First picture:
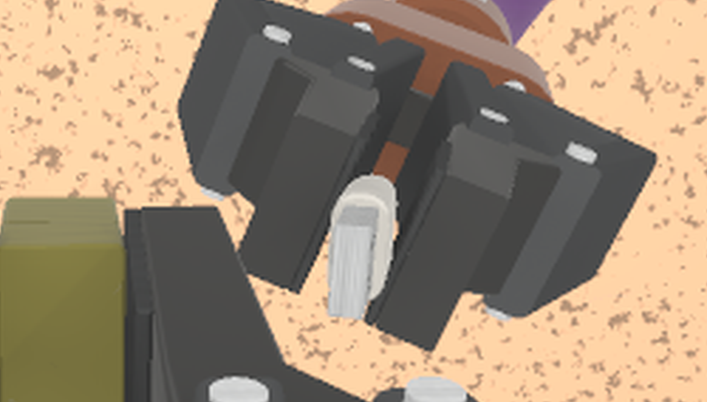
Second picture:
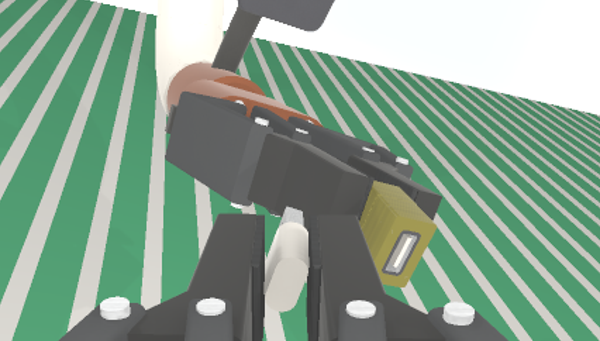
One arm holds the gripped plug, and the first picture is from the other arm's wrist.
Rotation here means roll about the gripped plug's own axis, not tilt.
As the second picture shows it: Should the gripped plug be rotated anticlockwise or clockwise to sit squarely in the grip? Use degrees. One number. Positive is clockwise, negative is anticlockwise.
-18
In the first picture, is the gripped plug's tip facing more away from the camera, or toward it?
Toward
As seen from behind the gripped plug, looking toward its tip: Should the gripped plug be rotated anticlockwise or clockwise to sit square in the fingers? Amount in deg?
18 degrees anticlockwise
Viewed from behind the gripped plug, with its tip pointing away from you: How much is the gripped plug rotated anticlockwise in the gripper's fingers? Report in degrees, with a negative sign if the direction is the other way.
-18
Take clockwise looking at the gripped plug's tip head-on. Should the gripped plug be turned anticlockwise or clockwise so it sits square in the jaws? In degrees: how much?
18 degrees clockwise
